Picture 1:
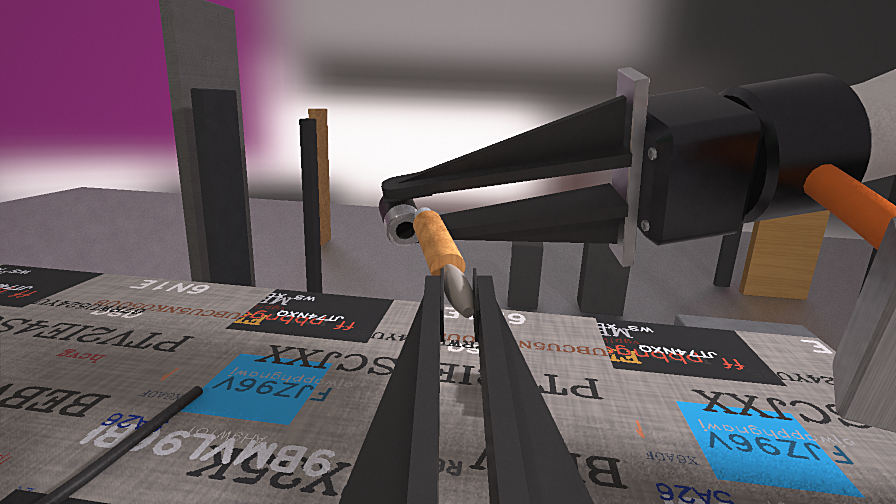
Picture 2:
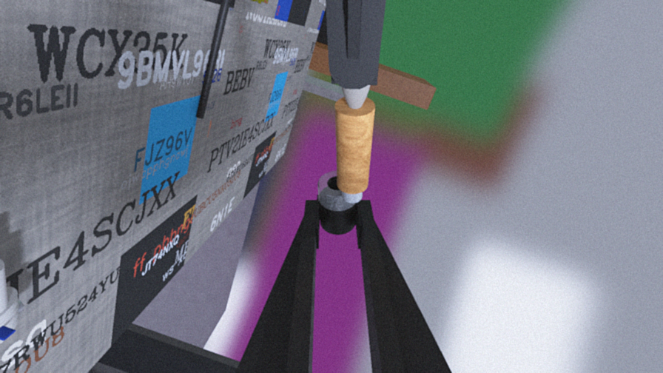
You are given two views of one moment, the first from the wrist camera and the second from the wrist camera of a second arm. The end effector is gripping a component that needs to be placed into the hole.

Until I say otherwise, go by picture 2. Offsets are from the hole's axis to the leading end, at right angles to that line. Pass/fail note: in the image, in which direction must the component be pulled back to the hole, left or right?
Left
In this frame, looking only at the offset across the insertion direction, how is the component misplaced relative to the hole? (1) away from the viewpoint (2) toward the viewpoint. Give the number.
2
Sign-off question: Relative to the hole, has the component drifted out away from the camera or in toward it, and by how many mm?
In toward the camera, 8 mm
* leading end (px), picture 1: [423, 215]
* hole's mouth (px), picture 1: [405, 230]
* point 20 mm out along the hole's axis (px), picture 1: [415, 255]
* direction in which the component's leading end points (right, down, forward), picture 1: [-0.25, -0.53, 0.81]
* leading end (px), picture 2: [352, 196]
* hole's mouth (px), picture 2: [337, 183]
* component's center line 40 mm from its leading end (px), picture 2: [354, 108]
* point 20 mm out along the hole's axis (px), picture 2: [337, 144]
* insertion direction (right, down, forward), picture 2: [0.02, 0.72, 0.69]
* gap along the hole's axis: 1 mm
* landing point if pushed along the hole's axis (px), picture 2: [352, 197]
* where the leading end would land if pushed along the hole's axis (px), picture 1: [423, 214]
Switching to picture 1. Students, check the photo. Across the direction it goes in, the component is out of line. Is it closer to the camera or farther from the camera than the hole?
Closer
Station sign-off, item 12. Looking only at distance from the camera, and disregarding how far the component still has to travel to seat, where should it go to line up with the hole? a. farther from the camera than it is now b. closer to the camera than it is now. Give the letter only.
a
